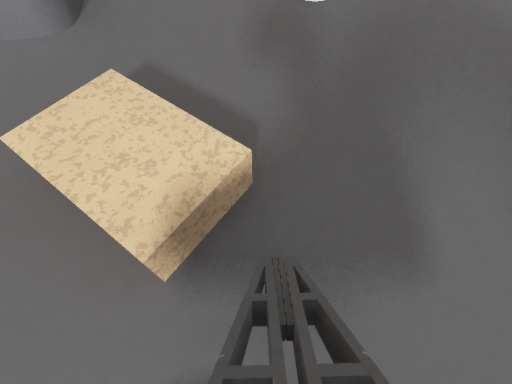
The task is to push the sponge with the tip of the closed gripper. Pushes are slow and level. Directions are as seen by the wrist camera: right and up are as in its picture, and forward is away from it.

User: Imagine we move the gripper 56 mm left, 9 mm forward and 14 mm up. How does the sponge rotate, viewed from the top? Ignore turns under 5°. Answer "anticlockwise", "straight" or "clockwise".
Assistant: clockwise

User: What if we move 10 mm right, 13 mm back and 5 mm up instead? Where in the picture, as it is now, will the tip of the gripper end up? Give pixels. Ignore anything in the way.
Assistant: (305, 258)

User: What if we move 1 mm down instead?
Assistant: (277, 266)
